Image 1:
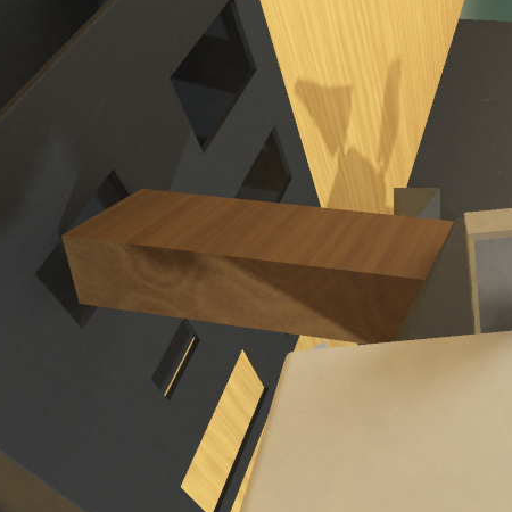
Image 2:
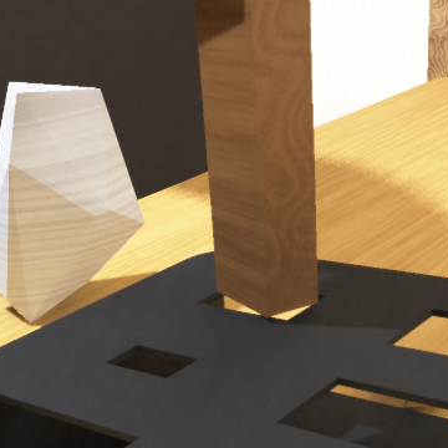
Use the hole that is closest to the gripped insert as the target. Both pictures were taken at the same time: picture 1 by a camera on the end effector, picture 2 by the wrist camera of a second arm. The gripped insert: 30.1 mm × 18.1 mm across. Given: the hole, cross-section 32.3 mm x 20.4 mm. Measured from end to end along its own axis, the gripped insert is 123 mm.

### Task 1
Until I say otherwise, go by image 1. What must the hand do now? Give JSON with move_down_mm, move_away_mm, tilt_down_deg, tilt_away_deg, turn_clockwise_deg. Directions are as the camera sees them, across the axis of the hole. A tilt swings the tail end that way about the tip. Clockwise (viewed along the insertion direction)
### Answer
{"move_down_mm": 1.7, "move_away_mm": -2.8, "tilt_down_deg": 0, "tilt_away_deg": 0, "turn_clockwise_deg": -24}
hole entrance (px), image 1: [98, 247]
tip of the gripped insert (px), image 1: [112, 243]
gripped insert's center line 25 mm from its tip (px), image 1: [201, 253]
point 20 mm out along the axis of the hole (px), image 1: [170, 256]
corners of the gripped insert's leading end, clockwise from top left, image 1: [61, 235], [141, 188], [153, 249], [79, 303]
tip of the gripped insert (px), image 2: [266, 297]
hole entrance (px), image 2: [260, 299]
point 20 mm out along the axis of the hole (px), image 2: [257, 237]
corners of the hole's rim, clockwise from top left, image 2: [200, 302], [238, 282], [322, 296], [286, 318]
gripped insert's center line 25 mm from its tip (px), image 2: [262, 217]
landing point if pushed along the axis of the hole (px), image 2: [266, 302]
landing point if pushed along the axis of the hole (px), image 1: [106, 242]

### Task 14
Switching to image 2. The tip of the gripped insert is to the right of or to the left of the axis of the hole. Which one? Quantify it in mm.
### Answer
right, 1.7 mm
